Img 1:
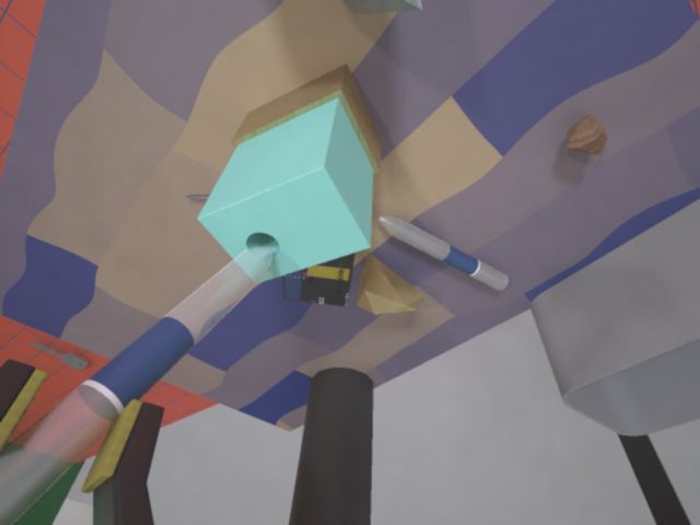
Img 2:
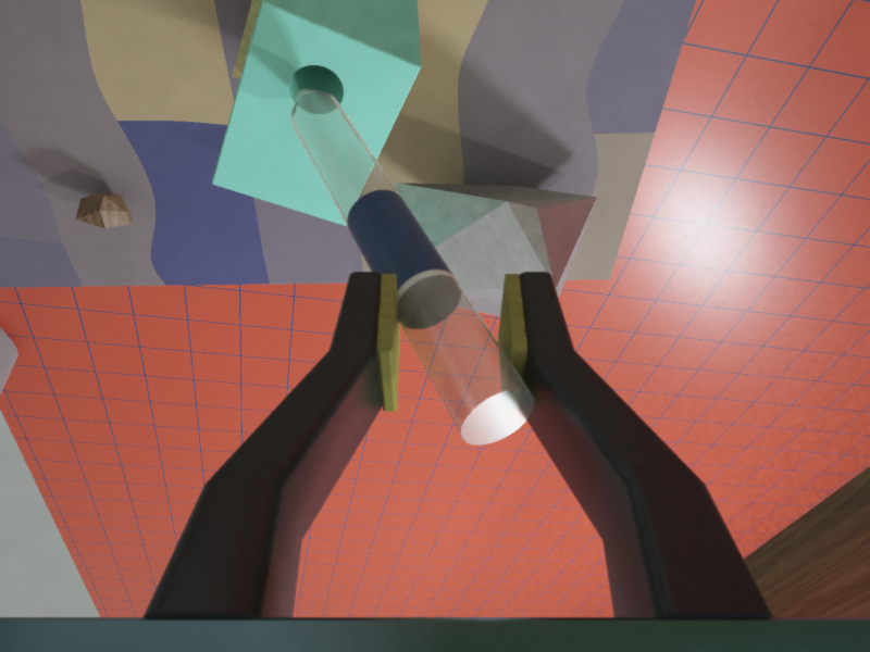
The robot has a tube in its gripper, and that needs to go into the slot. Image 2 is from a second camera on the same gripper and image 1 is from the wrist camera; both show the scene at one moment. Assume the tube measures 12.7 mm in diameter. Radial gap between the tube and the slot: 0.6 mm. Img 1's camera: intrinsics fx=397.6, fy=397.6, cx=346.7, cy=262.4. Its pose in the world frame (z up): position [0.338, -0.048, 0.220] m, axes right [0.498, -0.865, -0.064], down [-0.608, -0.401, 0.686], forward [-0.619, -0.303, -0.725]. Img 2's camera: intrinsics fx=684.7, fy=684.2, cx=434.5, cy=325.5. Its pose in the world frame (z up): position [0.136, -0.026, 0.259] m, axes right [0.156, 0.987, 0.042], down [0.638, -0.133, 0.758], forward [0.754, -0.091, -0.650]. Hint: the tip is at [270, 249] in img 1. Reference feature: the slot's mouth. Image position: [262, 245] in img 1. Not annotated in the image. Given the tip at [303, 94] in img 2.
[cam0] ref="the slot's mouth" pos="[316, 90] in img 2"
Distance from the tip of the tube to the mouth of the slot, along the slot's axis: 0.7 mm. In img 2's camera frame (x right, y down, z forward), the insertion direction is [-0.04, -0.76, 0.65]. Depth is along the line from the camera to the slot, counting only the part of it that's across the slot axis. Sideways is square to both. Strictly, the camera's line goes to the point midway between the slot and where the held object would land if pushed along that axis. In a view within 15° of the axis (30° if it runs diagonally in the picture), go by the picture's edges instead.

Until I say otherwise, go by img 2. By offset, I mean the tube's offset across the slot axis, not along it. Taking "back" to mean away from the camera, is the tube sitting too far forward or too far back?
too far back

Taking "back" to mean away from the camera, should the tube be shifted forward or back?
forward

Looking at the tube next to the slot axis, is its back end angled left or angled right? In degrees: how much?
Right, 19 degrees

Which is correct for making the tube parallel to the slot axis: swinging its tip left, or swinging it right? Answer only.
Right

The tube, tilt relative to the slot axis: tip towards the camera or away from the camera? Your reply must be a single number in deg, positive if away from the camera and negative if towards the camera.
8

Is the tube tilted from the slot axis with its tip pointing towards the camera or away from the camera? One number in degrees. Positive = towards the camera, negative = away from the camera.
-8

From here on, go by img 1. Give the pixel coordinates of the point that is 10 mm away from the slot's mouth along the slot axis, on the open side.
[257, 262]

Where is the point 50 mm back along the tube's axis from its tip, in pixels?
[187, 323]

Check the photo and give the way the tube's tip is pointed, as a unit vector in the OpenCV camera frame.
[0.36, -0.49, 0.79]

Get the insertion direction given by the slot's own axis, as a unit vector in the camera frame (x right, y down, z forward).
[0.06, -0.69, 0.73]

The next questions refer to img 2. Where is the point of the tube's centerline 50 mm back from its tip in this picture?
[368, 203]

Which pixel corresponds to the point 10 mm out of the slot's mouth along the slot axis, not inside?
[313, 112]

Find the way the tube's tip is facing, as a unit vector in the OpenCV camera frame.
[-0.39, -0.67, 0.63]

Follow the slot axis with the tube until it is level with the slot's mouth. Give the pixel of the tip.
[304, 93]

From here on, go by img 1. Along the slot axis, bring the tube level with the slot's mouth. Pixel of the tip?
[270, 248]
